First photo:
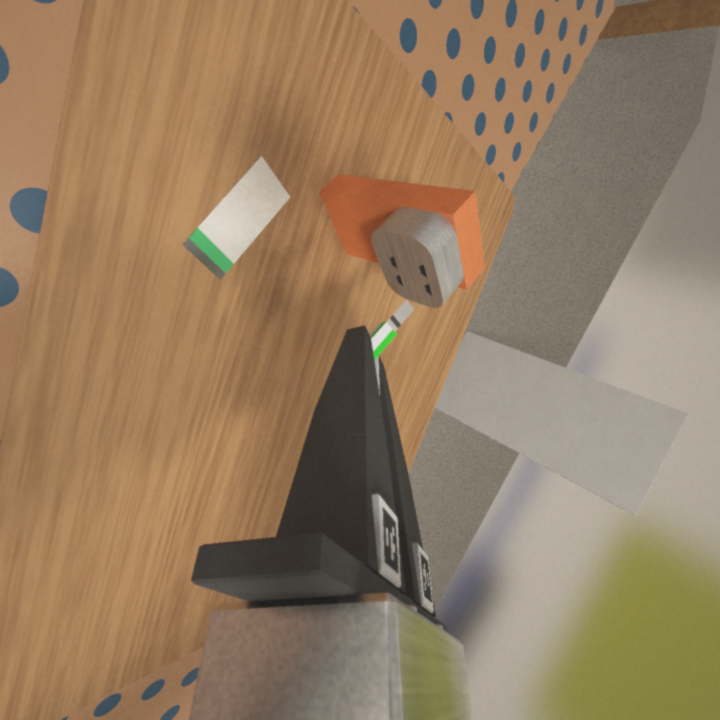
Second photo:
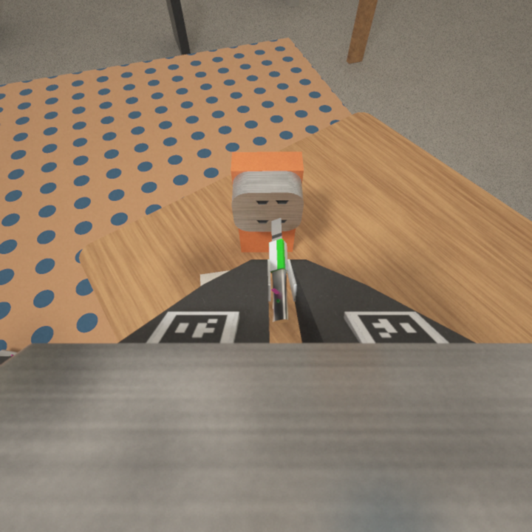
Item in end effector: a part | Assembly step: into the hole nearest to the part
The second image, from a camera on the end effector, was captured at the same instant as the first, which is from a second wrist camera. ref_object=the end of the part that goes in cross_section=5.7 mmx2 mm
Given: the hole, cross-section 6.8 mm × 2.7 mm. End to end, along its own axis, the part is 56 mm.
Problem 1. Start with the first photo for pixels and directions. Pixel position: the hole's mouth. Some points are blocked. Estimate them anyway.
(427, 289)
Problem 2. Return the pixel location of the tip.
(409, 304)
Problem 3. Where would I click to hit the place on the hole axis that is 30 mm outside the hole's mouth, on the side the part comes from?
(386, 336)
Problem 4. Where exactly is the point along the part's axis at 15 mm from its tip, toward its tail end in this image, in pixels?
(388, 328)
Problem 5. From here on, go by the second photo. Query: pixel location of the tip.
(277, 220)
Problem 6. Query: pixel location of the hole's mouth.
(282, 202)
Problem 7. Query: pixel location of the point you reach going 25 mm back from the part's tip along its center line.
(278, 260)
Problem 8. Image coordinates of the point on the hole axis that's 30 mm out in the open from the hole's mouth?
(284, 246)
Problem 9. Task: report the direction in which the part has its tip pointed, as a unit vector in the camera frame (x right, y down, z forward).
[-0.01, -0.86, 0.51]
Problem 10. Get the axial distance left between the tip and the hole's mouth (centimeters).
1.3
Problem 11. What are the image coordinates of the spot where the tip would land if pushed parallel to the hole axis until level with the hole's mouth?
(276, 201)
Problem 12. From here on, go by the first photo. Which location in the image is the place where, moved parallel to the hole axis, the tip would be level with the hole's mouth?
(427, 284)
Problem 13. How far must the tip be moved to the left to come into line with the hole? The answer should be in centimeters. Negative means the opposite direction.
-0.2
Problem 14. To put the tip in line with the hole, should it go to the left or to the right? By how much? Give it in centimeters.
0.2 cm right
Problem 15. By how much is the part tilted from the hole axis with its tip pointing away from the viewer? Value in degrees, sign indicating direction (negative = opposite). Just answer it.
0
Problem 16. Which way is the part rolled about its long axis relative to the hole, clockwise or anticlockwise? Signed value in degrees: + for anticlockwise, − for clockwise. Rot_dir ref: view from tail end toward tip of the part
29
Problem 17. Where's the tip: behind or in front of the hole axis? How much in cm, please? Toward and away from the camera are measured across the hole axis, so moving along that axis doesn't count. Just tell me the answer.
0.3 cm in front
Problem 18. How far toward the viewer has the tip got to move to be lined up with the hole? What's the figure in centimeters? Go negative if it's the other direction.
-0.3
